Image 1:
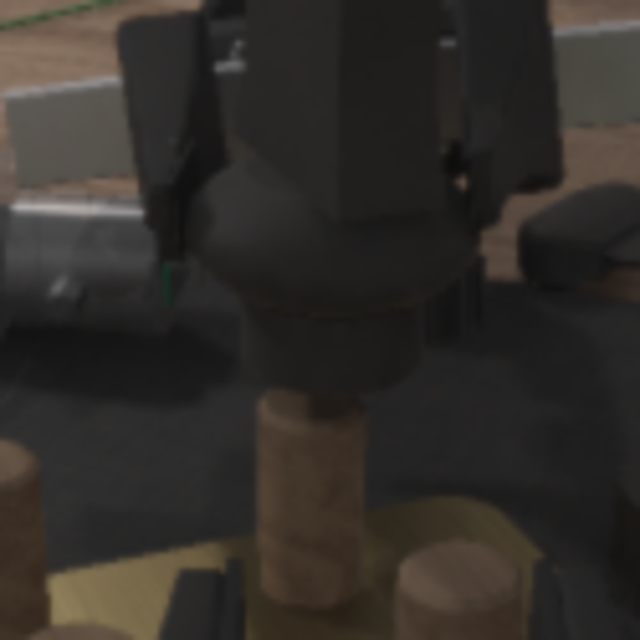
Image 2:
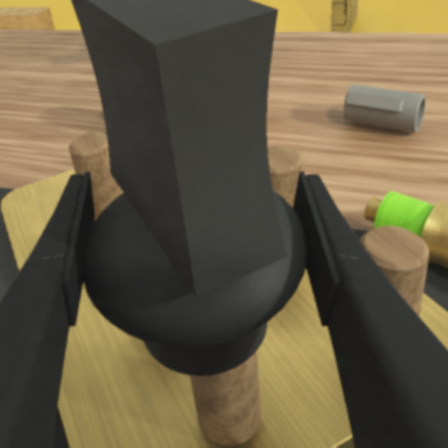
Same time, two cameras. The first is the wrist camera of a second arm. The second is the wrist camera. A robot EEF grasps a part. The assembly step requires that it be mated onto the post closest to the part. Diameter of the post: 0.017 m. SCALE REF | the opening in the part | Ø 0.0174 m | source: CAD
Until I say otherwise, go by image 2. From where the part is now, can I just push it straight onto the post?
No. Shift the part 3.0 mm right and 2.9 mm away from the camera. Then slide it straight on.
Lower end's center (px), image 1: (331, 356)
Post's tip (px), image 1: (311, 401)
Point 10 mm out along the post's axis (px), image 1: (311, 344)
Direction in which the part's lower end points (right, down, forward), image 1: [-0.01, 0.88, 0.48]
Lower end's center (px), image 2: (203, 320)
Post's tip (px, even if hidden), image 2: (218, 327)
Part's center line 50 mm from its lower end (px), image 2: (173, 125)
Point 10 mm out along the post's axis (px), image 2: (214, 297)
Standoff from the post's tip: 6.4 mm
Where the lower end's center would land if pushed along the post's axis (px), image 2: (206, 339)
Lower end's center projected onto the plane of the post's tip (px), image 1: (330, 393)
